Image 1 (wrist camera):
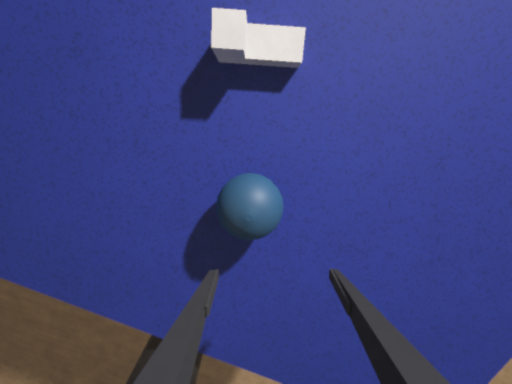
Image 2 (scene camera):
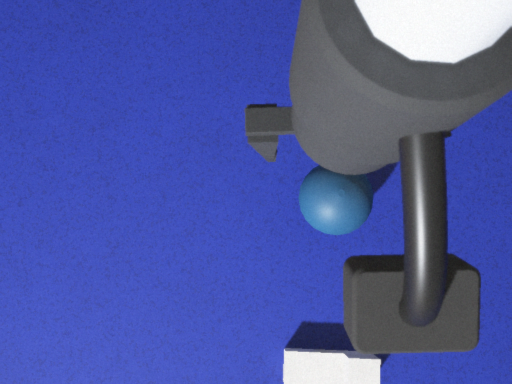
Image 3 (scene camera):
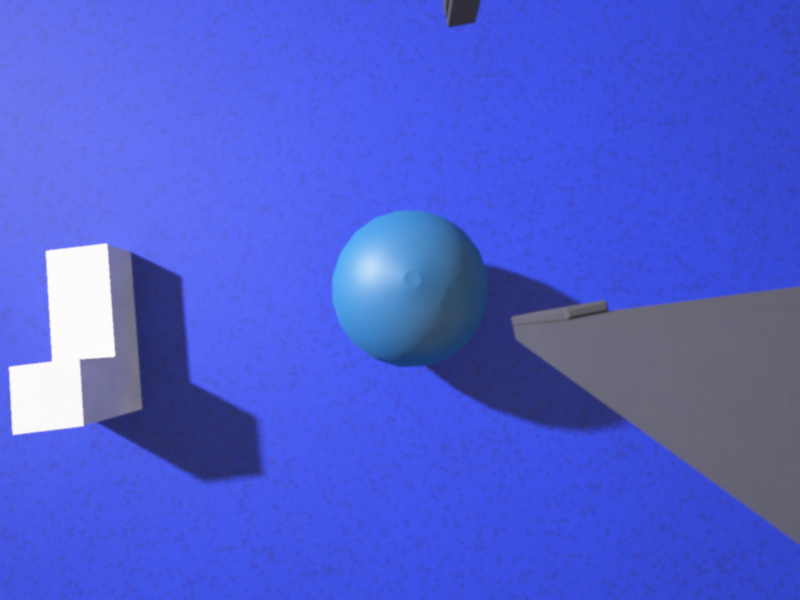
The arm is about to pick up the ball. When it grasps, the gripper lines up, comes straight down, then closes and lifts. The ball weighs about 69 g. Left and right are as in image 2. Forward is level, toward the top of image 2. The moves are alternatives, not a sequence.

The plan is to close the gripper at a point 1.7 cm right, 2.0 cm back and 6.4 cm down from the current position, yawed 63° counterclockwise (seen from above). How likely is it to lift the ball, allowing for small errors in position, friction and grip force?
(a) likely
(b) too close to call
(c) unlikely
b

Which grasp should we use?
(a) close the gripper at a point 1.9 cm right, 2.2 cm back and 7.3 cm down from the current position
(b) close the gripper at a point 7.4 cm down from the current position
(a)

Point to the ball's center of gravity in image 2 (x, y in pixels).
(335, 198)

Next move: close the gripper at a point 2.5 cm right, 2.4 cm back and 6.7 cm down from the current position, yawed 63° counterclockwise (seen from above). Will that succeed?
Yes

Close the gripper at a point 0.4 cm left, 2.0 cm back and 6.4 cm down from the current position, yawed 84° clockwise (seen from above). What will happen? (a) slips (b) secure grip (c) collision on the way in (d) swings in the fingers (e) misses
a

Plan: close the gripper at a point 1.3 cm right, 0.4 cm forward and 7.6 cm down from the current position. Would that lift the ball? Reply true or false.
false

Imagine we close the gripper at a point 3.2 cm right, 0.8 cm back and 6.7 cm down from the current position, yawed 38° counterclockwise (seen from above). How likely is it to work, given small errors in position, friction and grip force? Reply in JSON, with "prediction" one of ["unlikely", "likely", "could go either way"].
{"prediction": "unlikely"}

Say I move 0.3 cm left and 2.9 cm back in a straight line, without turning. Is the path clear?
Yes.

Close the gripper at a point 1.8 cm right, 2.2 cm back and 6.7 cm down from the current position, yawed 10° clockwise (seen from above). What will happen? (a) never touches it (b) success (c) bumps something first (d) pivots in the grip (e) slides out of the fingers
b

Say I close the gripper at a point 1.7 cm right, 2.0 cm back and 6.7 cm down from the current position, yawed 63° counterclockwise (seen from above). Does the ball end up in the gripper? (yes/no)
yes

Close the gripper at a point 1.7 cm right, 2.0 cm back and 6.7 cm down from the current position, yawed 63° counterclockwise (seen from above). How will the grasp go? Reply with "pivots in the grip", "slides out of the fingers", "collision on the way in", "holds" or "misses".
holds

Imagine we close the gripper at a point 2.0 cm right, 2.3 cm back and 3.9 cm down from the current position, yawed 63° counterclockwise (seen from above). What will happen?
The fingers miss it, and close on air.

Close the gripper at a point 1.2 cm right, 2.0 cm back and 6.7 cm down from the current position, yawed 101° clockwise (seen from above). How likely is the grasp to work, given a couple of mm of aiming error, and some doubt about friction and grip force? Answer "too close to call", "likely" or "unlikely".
likely
